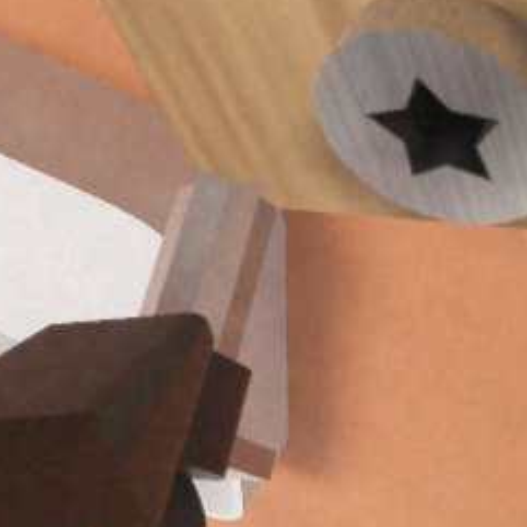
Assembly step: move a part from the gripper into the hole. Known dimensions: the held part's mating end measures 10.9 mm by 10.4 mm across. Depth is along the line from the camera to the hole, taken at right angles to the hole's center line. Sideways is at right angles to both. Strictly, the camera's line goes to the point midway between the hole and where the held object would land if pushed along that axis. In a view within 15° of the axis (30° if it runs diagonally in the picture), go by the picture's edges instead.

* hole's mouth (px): (436, 135)
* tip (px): (230, 190)
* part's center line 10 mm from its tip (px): (205, 275)
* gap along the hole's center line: 2.6 mm
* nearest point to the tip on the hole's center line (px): (427, 152)
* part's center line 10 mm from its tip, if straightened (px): (184, 259)
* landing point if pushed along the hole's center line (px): (241, 174)
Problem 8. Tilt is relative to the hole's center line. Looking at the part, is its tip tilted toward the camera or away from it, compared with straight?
toward
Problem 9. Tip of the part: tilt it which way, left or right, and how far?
15.2° to the right
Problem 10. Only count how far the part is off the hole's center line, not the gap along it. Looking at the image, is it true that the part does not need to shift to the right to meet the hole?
No
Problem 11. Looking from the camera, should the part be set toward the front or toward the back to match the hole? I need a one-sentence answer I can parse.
It should be set toward the front.
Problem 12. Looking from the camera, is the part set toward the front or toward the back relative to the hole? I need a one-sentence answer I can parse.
It is set toward the back.
